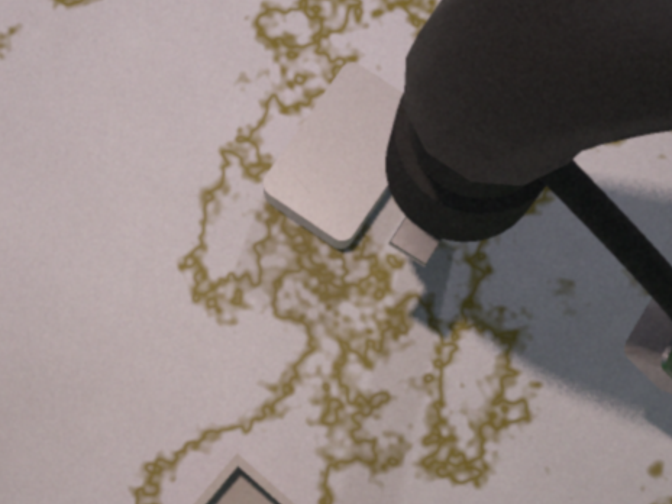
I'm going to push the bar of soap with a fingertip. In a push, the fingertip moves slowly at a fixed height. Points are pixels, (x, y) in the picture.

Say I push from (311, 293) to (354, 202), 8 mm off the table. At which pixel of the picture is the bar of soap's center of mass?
(346, 155)

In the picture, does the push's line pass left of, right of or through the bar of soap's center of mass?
Right of it

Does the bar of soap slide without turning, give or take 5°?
No
